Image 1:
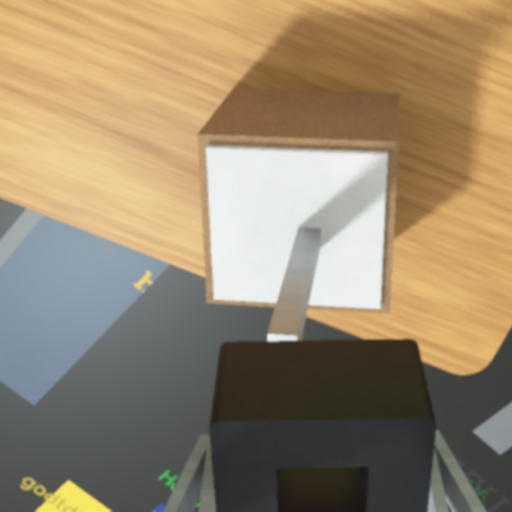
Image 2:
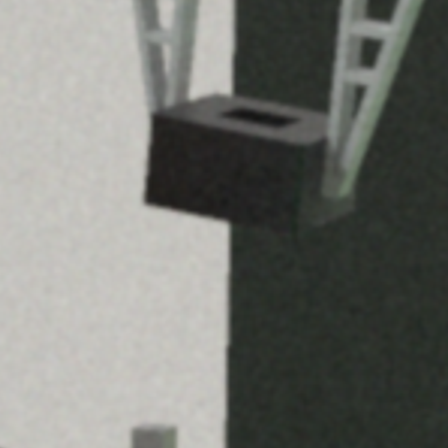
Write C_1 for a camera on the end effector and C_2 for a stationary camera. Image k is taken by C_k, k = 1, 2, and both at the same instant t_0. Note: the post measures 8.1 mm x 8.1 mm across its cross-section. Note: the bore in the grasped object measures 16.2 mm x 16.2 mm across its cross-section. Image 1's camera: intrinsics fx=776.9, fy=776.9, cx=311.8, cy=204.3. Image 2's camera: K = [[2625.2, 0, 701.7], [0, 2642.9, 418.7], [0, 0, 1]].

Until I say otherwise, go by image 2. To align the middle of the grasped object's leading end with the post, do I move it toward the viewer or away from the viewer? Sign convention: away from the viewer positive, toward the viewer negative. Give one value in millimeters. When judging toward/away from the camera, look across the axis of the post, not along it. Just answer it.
-11.1
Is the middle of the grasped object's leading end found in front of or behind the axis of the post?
behind
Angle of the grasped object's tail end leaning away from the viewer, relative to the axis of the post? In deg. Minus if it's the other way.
-8
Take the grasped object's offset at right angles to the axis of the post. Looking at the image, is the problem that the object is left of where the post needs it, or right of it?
It's right of it.
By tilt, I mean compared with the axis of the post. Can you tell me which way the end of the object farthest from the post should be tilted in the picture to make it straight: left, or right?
Left
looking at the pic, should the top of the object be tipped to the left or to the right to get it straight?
left
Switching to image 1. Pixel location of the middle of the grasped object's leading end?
[318, 414]
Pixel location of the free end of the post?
[282, 347]
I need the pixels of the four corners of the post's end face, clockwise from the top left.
[267, 333], [296, 335], [296, 360], [267, 358]
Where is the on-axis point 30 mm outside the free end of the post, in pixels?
[264, 417]
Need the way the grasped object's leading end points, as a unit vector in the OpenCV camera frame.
[-0.02, -0.48, 0.88]
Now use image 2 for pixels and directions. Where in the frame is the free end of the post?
[154, 426]
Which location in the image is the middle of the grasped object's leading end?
[249, 207]
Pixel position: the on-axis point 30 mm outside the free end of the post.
[156, 299]
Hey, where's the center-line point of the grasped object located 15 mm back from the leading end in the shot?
[256, 145]
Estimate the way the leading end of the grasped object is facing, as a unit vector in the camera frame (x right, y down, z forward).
[-0.15, 0.95, 0.28]
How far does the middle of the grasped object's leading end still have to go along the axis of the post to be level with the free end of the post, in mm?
50.9 mm
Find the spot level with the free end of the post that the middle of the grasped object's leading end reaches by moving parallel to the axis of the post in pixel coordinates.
[244, 420]
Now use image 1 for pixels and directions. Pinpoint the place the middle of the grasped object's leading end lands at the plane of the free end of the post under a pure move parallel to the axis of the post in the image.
[337, 291]
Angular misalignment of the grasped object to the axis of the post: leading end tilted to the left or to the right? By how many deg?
8° left
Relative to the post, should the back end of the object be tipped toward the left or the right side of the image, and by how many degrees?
Toward the left side, 8 degrees
